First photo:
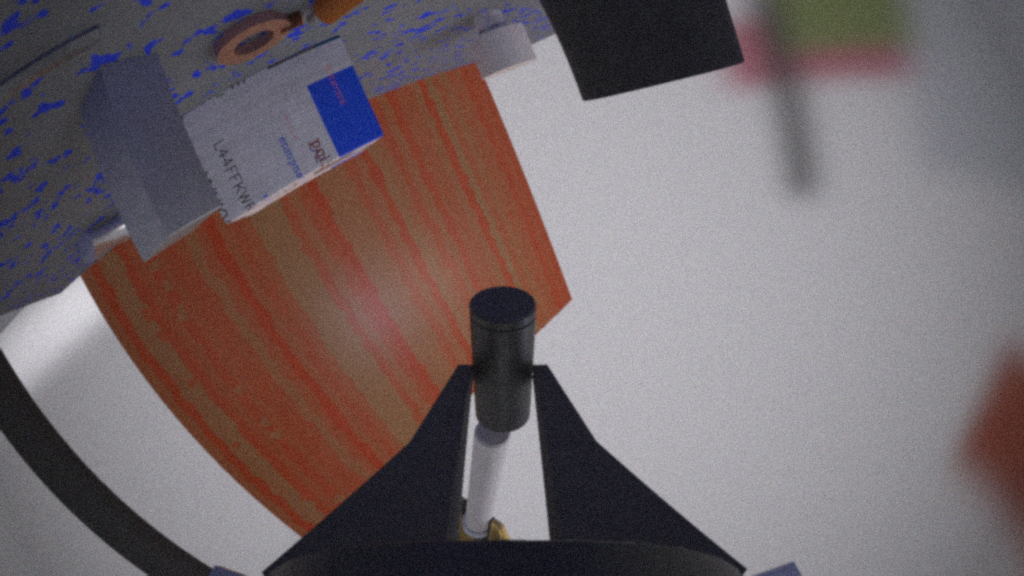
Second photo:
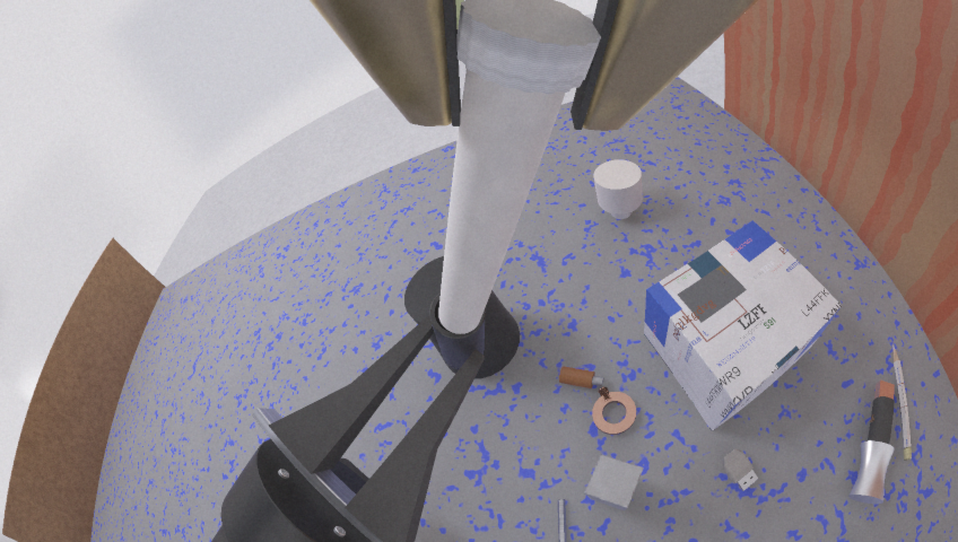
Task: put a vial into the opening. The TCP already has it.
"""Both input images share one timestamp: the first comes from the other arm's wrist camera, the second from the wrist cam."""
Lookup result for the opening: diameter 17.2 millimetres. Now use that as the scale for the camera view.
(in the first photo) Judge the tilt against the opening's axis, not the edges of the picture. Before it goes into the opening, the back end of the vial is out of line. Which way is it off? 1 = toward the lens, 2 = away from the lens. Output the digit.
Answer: 2
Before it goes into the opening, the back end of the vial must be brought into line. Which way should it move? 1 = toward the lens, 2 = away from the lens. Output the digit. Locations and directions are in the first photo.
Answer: 1
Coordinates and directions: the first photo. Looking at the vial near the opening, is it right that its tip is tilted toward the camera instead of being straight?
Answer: Yes
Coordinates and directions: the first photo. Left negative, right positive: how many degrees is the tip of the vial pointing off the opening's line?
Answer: 6°
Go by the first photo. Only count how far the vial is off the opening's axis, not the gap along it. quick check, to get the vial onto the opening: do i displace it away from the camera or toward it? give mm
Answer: away from the camera, 2.8 mm
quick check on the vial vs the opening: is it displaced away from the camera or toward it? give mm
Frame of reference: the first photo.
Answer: toward the camera, 2.8 mm
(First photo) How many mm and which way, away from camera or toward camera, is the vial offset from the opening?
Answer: 2.8 mm toward the camera.
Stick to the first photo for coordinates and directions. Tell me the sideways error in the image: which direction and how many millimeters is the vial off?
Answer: Left, 4.0 mm
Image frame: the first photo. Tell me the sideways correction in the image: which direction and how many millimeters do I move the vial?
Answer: Right, 4.0 mm
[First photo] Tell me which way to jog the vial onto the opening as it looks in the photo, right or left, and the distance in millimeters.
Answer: Right, 4.0 millimeters
